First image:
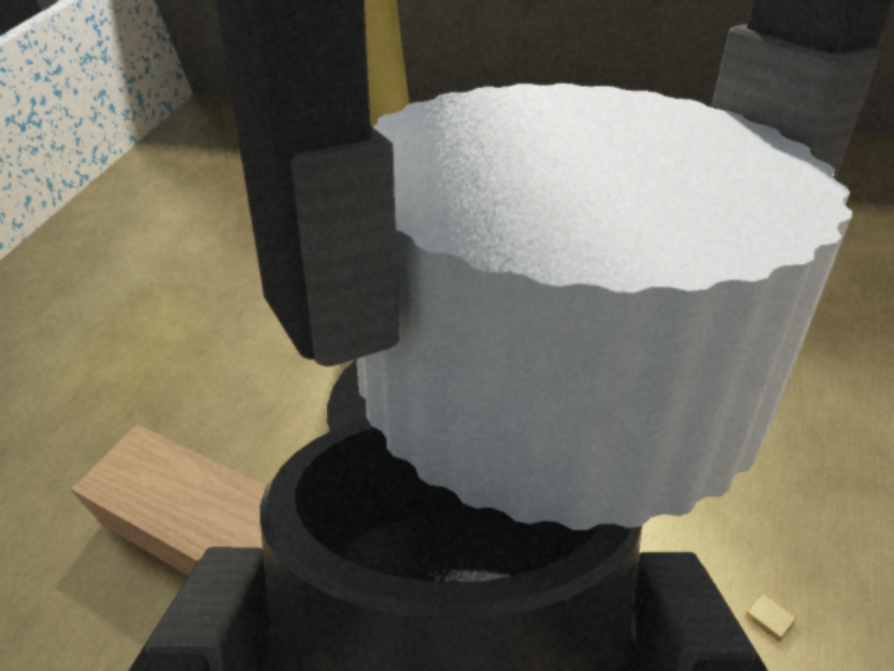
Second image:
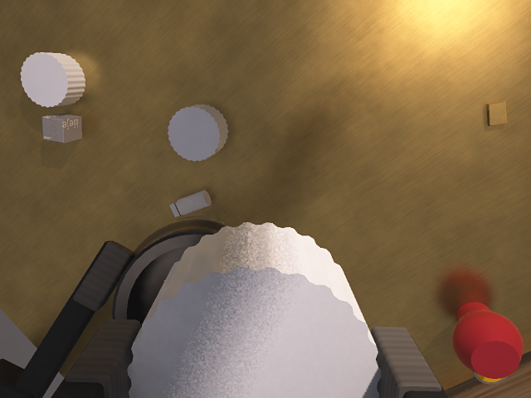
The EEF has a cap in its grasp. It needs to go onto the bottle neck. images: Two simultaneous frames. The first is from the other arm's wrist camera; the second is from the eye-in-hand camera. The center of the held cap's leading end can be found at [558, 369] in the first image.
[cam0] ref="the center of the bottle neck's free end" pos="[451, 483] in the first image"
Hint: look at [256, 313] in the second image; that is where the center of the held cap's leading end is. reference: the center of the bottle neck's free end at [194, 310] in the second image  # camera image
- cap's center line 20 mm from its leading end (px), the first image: [574, 247]
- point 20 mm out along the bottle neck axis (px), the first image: [452, 344]
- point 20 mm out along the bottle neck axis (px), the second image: [193, 327]
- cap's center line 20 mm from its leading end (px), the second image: [255, 353]
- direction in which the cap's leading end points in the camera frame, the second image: [0.00, -0.24, 0.97]
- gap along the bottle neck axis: 13 mm
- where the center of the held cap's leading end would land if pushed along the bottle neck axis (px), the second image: [251, 304]
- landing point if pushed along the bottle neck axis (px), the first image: [553, 447]
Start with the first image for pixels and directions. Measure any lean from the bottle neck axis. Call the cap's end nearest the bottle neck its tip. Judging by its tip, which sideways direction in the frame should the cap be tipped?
Right
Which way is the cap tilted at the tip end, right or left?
Left
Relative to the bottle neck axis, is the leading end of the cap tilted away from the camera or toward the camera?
away
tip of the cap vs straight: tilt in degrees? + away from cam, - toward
+17°
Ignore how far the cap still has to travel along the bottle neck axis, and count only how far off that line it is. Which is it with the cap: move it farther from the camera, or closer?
Move it closer to the camera, 12 mm.
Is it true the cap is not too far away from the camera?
No
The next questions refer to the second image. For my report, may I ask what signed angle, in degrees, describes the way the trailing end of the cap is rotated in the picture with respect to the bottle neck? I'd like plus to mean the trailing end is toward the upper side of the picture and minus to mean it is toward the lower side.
-15°
